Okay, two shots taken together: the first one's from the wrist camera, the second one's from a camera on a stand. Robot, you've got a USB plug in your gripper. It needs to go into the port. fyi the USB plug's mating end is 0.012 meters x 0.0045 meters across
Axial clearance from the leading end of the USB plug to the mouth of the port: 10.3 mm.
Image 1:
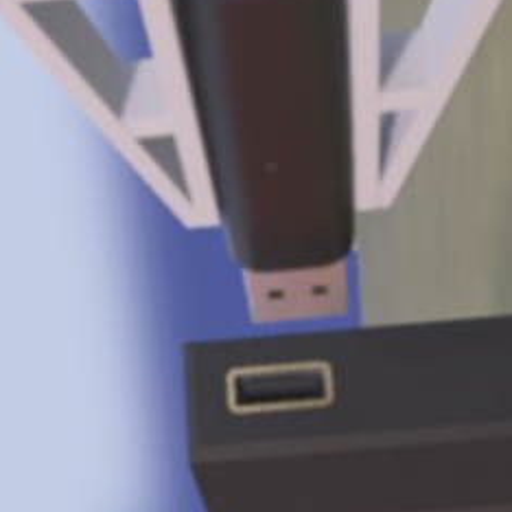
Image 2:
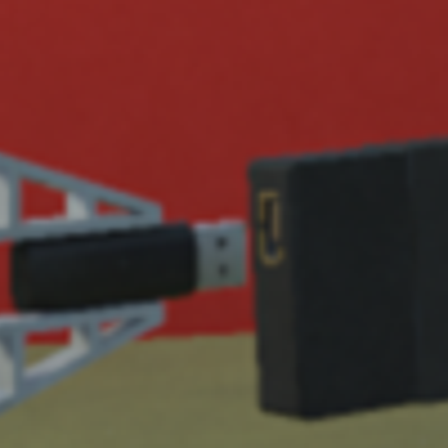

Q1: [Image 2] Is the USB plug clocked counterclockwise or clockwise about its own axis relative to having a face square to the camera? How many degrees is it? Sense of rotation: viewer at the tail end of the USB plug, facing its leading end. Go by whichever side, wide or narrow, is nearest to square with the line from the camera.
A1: Hard to tell from this view: somewhere between 25° clockwise and 8° counterclockwise. A closer look or another angle would help.

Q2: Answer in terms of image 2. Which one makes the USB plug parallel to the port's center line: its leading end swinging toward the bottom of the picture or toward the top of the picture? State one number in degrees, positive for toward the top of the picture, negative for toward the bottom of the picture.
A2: 1

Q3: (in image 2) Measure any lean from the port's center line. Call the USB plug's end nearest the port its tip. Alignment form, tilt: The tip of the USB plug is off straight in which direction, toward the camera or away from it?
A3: The tip is off straight by 3° away from the camera.

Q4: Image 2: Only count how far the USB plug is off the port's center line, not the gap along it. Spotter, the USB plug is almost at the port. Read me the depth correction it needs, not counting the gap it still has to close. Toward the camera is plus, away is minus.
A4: -5.3 mm

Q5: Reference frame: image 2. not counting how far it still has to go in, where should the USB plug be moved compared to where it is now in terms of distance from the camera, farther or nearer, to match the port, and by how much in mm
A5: farther, 5.3 mm
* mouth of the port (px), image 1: (279, 387)
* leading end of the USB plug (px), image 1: (299, 304)
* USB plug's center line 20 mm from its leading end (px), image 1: (286, 194)
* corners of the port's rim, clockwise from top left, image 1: (232, 374), (324, 366), (327, 399), (234, 407)
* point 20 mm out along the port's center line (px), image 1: (268, 305)
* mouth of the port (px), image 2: (269, 227)
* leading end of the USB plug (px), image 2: (240, 253)
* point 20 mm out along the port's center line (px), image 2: (180, 237)
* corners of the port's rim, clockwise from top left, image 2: (261, 195), (274, 196), (277, 259), (264, 258)
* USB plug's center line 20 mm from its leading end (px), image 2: (151, 262)
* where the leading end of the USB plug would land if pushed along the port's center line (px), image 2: (286, 247)
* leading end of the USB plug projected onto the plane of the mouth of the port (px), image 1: (303, 346)

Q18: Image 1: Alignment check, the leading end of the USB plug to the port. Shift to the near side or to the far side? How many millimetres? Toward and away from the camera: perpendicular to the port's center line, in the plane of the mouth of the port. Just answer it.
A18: near side, 5.6 mm
